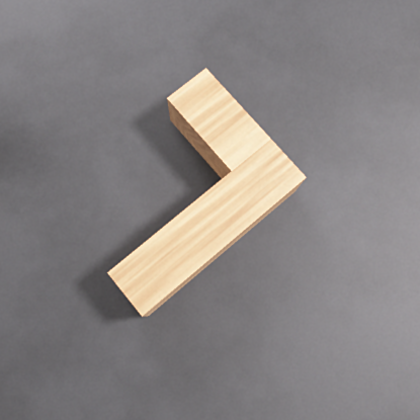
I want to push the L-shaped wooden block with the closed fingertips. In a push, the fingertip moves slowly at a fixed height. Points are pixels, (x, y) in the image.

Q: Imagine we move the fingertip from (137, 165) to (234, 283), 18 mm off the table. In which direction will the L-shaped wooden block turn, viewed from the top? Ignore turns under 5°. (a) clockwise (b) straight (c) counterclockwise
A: c
